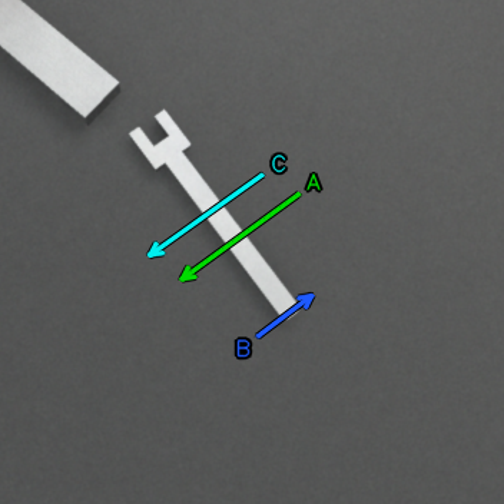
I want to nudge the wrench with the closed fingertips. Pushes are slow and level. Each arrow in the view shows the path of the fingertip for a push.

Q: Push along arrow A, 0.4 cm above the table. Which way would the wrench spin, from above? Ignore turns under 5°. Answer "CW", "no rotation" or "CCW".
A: CW

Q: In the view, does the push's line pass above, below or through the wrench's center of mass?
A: Below it

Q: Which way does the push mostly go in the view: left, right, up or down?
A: left

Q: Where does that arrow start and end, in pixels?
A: From (298, 194) to (182, 278)
